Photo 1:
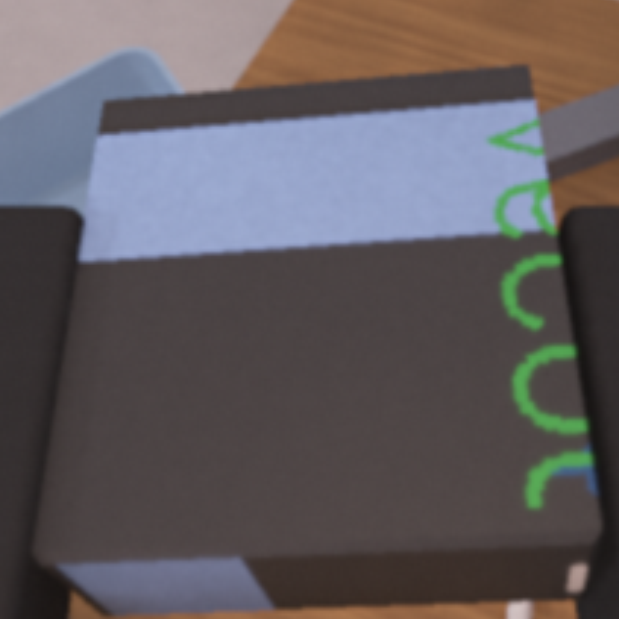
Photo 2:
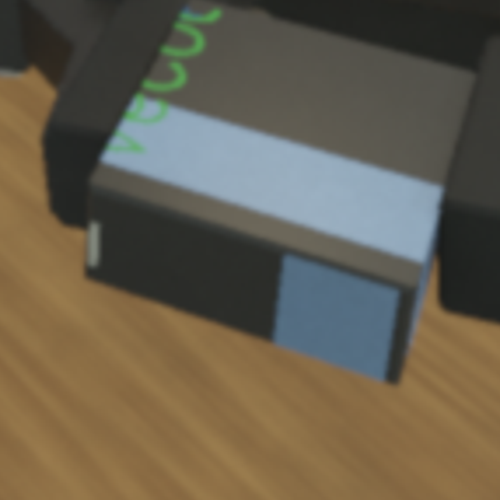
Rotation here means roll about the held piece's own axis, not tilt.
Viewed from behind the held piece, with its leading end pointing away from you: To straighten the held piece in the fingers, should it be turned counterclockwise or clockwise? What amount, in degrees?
clockwise, 7.6 degrees
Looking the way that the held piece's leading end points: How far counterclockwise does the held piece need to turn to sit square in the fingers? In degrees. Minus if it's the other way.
-7.6
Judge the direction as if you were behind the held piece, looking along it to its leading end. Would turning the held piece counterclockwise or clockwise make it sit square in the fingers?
clockwise
